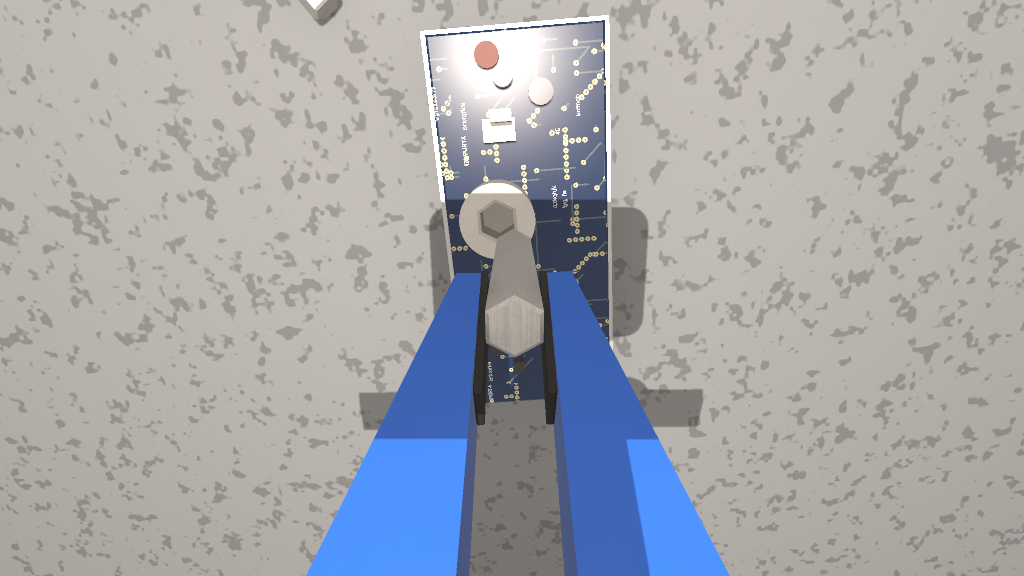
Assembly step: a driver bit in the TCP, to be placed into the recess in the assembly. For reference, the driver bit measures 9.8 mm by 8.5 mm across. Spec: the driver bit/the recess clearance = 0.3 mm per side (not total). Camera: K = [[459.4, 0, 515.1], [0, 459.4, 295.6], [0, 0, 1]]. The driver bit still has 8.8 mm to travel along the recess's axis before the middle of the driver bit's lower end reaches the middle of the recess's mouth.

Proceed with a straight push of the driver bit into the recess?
Not yet. Roll the driver bit 4° counterclockwise, as seen from its tail end. Shift the driver bit 4.5 mm left and 5.1 mm up in the image. Then push it straight in.
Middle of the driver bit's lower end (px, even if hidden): (513, 246)
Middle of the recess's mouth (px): (497, 221)
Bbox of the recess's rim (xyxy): [480, 203, 514, 239]
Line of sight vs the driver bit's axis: 12°
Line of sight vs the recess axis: 9°
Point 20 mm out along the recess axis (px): (494, 235)
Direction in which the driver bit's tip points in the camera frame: [-0.01, -0.31, 0.95]
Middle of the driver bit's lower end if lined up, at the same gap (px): (496, 227)
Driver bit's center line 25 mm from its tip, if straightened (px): (514, 271)
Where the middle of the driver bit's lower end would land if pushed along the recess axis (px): (513, 240)
